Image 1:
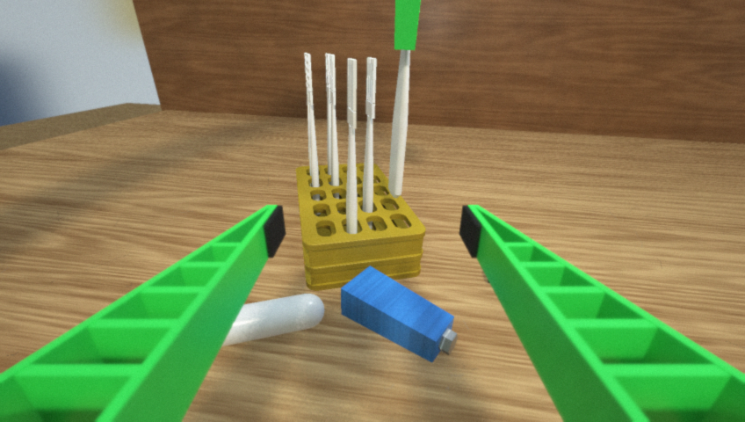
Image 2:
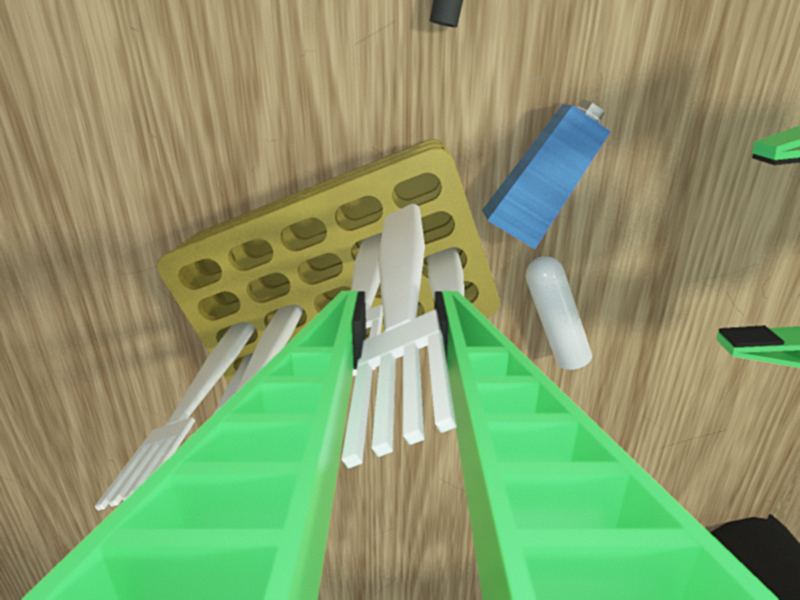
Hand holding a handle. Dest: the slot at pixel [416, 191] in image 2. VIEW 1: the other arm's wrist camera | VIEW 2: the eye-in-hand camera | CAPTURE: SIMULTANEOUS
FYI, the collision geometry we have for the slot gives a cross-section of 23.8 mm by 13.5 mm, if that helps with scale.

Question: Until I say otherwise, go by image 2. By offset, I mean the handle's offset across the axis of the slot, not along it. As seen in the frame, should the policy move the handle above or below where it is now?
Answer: Above
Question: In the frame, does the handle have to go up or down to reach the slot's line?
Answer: It has to go up in the frame.
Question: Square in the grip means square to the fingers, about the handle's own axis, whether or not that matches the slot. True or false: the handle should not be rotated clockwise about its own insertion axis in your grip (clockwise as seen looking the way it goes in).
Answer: False
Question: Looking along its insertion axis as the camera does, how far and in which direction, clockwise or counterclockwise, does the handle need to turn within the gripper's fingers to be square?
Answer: It needs to turn 26° clockwise in the fingers.
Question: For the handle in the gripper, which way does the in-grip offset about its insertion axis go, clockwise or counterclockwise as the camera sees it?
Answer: counterclockwise
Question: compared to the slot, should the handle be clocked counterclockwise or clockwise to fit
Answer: clockwise
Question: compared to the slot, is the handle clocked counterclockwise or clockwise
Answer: counterclockwise
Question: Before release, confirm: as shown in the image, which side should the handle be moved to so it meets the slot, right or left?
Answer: Right
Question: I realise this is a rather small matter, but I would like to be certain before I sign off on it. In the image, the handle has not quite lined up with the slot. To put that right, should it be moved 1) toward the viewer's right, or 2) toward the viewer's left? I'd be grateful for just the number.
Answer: 1
